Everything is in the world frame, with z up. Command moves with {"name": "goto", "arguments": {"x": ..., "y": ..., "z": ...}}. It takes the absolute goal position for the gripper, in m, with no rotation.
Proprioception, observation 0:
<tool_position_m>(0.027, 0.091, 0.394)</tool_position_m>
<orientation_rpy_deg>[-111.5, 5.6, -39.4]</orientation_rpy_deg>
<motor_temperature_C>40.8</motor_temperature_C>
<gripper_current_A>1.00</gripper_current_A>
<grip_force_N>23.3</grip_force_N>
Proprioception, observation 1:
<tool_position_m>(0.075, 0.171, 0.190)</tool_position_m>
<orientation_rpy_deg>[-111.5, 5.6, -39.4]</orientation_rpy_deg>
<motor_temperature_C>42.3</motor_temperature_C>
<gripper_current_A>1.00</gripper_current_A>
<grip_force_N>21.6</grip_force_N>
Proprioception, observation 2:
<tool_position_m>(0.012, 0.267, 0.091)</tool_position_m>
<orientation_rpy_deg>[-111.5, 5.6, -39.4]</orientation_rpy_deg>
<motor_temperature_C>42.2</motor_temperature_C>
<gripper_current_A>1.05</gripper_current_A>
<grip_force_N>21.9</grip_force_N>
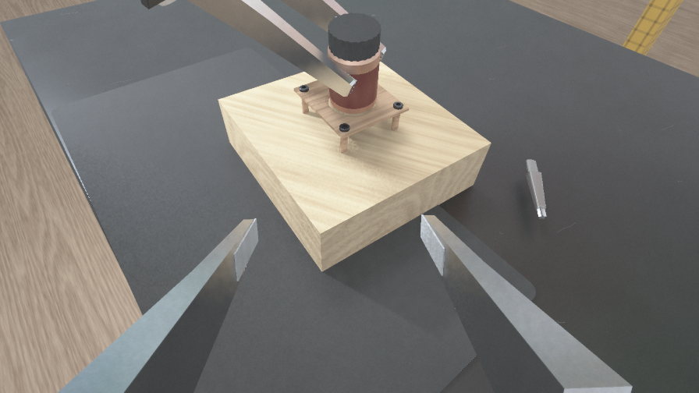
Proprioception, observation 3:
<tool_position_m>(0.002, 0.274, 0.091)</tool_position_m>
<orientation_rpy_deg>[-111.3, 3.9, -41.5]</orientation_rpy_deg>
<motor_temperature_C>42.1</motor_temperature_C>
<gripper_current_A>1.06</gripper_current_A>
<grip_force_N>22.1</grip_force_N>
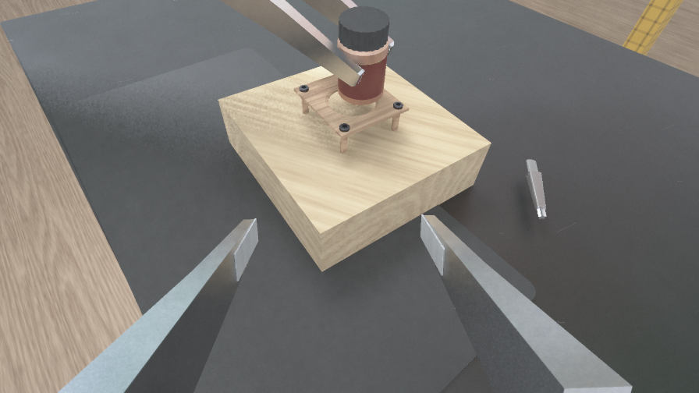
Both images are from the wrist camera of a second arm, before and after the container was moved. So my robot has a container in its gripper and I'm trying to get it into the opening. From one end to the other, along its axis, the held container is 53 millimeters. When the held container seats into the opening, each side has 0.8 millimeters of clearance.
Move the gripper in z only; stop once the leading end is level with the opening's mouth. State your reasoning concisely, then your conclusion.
Now at (0.002, 0.274, 0.091)
Move by (0.000, 0.000, -0.002)
x: 0.002 + 0.000 = 0.002
y: 0.274 + 0.000 = 0.274
z: 0.091 - 0.002 = 0.089
Answer: {"name": "goto", "arguments": {"x": 0.002, "y": 0.274, "z": 0.089}}
